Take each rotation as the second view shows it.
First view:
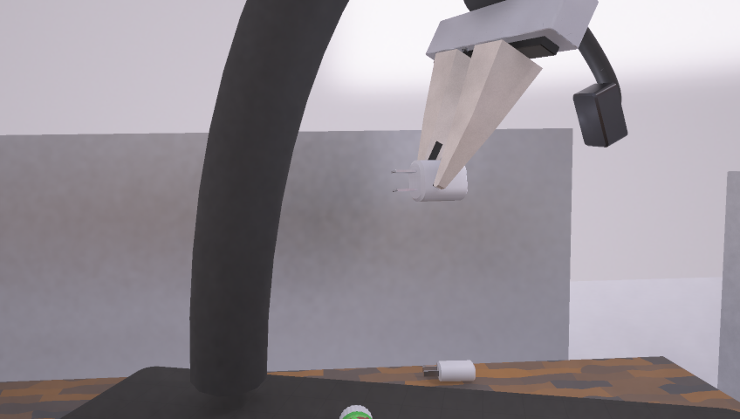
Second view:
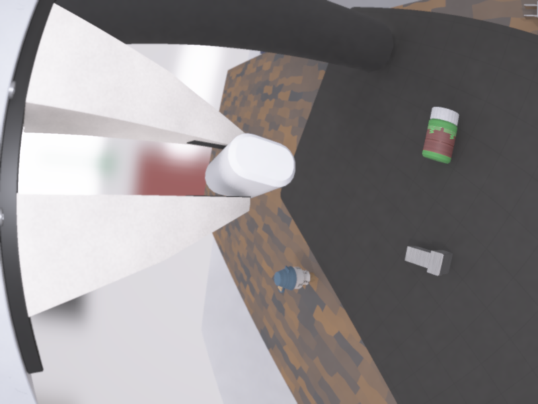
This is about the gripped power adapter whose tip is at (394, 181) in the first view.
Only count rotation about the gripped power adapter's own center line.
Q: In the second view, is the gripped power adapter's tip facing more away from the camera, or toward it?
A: Away
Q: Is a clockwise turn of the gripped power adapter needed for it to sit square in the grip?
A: No
